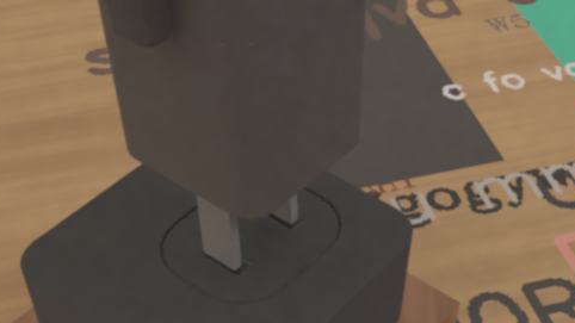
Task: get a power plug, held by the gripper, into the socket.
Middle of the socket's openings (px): (251,234)
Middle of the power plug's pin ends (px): (251,237)
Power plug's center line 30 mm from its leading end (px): (238,66)
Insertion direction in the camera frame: [0.01, 0.65, 0.76]
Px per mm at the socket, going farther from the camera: 4.6
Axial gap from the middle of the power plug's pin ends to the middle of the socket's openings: 2.3 mm
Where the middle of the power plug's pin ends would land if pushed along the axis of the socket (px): (252,247)
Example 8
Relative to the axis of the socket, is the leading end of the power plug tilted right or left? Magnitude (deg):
Right, 2°
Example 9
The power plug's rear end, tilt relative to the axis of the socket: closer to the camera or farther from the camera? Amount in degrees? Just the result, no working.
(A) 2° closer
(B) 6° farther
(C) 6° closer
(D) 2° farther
D
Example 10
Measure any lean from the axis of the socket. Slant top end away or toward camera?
toward
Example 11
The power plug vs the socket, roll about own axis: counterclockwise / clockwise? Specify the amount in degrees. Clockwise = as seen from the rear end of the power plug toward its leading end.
Clockwise, 1°
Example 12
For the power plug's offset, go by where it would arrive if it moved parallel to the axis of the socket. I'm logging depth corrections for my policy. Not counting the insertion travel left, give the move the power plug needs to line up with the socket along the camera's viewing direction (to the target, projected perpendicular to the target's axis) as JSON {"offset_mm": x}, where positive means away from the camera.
{"offset_mm": 2.8}
